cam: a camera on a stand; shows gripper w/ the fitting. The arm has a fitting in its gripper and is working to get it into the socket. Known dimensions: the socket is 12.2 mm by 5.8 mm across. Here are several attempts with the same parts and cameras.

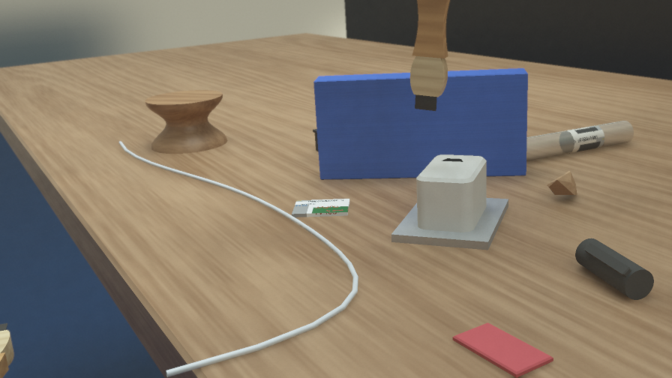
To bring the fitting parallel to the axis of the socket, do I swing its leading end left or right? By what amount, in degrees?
Right, 5°
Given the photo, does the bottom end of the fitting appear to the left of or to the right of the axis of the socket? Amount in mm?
Left, 13 mm
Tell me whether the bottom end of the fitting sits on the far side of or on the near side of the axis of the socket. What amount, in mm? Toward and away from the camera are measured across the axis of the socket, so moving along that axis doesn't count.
Near side, 3 mm
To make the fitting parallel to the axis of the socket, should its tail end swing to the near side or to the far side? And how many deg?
Far side, 1°
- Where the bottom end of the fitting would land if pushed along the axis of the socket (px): (428, 162)
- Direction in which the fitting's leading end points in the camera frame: [-0.02, 0.94, 0.33]

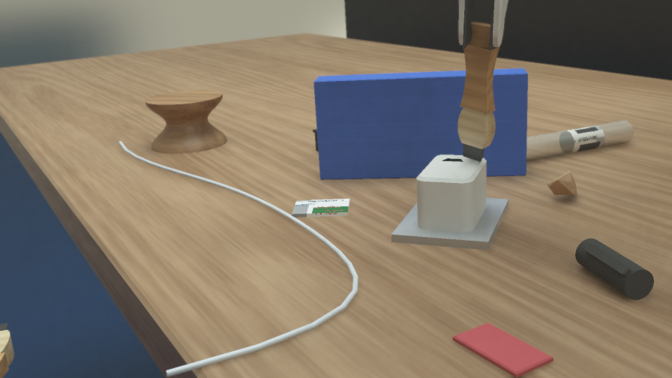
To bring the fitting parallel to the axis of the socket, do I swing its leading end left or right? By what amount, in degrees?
Right, 3°
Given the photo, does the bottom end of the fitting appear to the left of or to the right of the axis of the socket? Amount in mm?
Right, 11 mm
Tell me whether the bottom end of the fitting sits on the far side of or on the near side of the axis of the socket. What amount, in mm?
Near side, 2 mm
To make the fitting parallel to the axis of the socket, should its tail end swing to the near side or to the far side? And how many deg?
Far side, 8°
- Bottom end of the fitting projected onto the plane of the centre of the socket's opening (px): (474, 160)
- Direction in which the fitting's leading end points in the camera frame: [0.03, 0.90, 0.43]

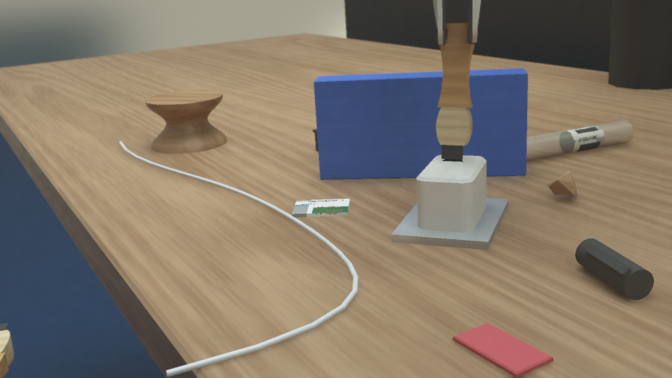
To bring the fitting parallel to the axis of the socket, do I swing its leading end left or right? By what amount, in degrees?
Right, 3°
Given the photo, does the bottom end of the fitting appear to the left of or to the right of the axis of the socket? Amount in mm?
0 mm
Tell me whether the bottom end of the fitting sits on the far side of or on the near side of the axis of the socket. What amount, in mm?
0 mm
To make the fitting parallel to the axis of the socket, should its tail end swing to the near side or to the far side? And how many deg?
Near side, 9°
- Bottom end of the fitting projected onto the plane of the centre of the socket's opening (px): (453, 159)
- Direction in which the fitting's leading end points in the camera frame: [-0.01, 0.99, 0.15]

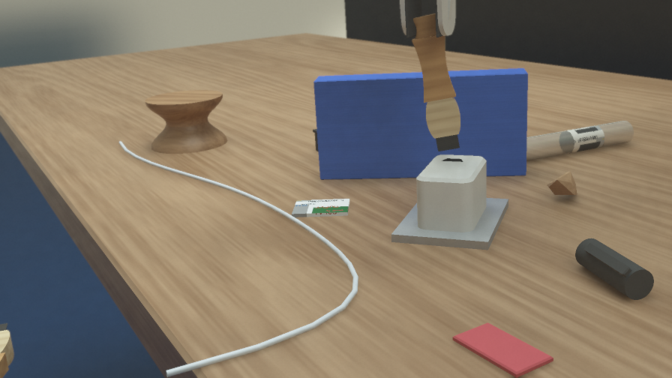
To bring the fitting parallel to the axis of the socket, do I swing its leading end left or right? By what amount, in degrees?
Left, 9°
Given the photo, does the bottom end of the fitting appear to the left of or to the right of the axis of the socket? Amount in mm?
Left, 2 mm
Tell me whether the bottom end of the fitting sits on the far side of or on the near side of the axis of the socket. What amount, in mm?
Far side, 2 mm
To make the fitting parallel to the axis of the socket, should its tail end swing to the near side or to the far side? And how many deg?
Near side, 1°
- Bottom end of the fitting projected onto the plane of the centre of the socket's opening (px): (449, 159)
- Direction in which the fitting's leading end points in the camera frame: [0.21, 0.94, 0.25]

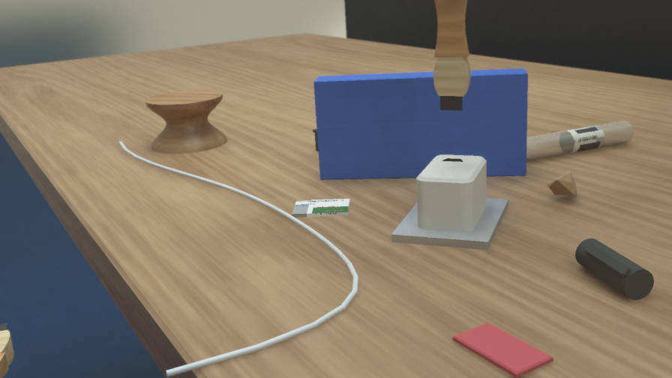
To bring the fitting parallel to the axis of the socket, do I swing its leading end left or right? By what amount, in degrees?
0°
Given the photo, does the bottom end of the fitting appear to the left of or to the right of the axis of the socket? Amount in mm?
0 mm
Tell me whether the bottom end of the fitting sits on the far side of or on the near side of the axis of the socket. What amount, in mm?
0 mm
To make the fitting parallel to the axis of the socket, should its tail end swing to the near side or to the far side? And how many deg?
0°
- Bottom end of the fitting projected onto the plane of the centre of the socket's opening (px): (453, 160)
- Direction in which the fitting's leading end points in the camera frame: [0.06, 0.95, 0.30]

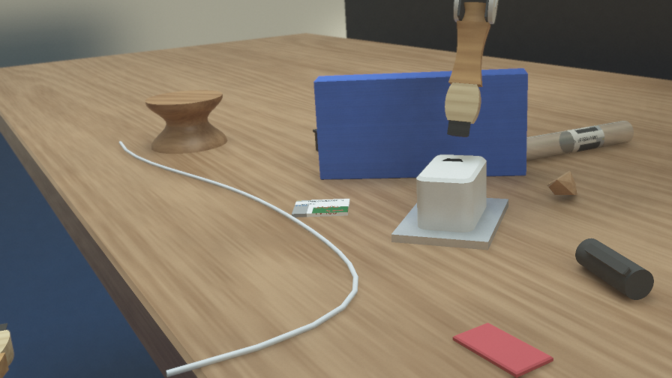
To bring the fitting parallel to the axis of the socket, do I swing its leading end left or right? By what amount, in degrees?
Right, 8°
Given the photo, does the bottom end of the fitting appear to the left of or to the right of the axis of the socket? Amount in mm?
Right, 3 mm
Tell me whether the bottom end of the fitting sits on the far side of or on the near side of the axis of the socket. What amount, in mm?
Near side, 1 mm
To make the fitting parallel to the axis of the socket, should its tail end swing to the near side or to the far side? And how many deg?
Near side, 20°
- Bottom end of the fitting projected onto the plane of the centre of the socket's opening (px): (458, 160)
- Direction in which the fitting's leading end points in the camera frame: [-0.13, 0.99, -0.02]

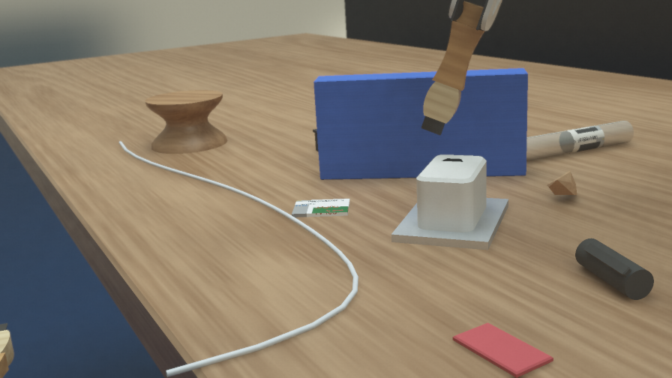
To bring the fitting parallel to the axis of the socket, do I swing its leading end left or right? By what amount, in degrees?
Right, 20°
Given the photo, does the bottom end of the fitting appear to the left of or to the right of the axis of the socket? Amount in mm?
Left, 11 mm
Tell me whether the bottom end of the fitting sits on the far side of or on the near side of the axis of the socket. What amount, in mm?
Far side, 15 mm
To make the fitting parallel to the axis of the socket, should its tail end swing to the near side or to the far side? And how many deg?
Far side, 4°
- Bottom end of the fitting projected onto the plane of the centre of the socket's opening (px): (432, 153)
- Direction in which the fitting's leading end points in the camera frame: [-0.27, 0.88, 0.40]

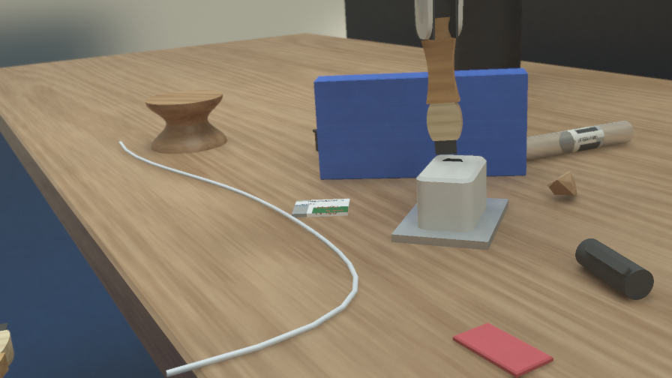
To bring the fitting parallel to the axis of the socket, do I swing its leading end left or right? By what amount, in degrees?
Left, 3°
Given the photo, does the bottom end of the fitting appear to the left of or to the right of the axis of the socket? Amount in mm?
Left, 3 mm
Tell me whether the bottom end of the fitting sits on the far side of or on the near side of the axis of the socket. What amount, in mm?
Far side, 1 mm
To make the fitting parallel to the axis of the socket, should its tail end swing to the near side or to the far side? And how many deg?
Near side, 5°
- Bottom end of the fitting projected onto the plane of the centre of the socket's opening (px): (447, 159)
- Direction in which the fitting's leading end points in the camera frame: [0.10, 0.97, 0.21]
